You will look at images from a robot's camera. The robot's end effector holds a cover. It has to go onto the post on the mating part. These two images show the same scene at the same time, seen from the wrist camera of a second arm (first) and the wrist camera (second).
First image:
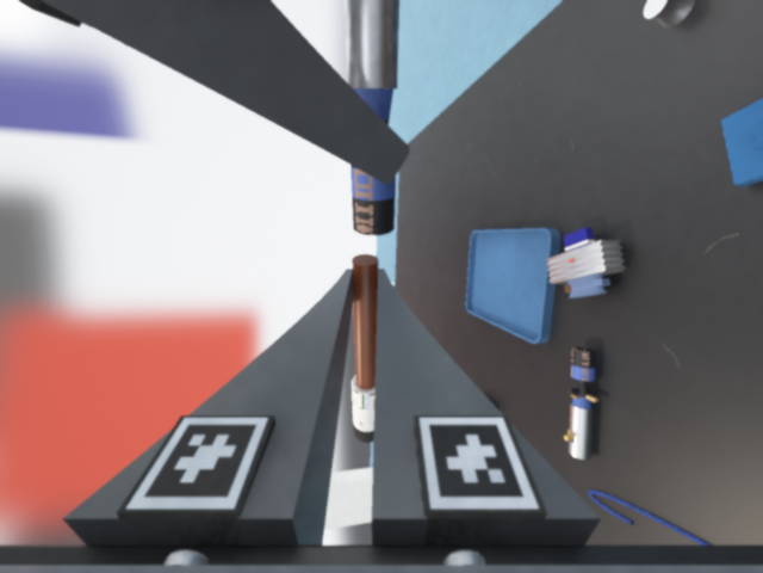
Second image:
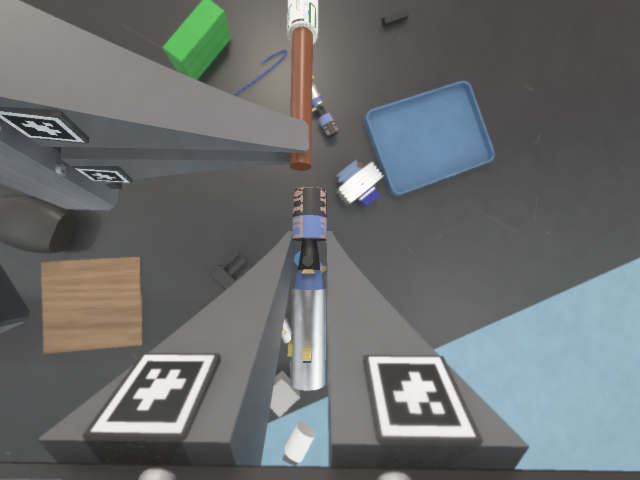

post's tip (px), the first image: [365, 259]
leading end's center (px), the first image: [373, 228]
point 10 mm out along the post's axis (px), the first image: [364, 236]
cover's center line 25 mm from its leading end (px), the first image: [373, 163]
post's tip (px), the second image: [300, 166]
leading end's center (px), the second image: [310, 192]
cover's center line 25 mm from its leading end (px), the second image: [309, 241]
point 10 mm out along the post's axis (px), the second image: [300, 186]
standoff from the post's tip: 11 mm
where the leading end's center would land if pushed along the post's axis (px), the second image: [310, 170]
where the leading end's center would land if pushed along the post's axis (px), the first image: [373, 253]
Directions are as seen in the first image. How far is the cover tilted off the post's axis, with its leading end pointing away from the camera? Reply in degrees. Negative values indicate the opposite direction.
0
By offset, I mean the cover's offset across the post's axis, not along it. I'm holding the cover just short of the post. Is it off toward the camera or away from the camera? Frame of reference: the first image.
It's off away from the camera.
